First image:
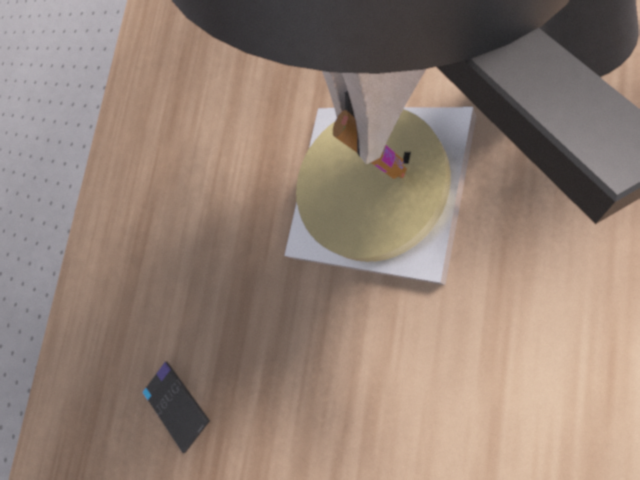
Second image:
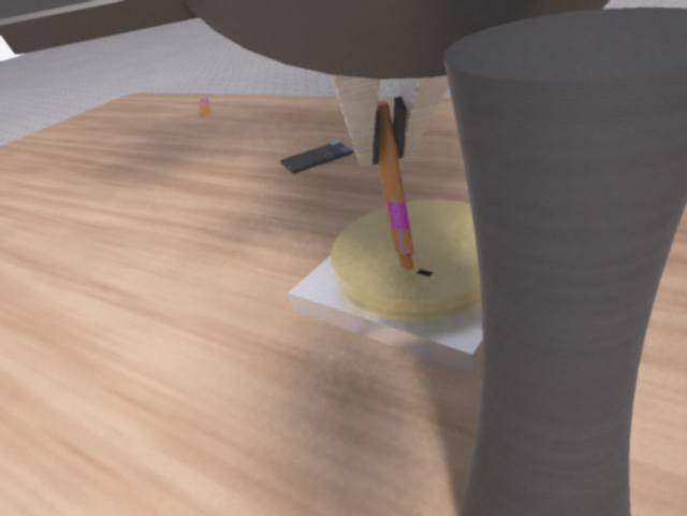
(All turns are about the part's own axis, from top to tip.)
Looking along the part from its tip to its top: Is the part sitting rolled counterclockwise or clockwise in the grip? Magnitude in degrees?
28.8 deg clockwise

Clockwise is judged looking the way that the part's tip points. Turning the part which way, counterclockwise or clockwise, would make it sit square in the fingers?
clockwise

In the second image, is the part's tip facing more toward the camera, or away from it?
away
